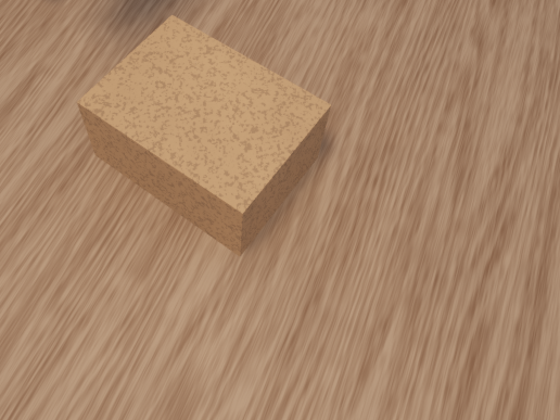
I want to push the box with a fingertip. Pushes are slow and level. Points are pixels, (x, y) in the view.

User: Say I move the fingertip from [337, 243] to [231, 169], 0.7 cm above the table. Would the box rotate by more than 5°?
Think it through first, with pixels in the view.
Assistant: In the view, it goes mostly left.
The center of mass is at [204, 131]. Projected to the push's height, it's at [205, 150].
The push's line passes through the center of mass.
Pushing left, through the center of mass, slides it with almost no turn.
Answer: No
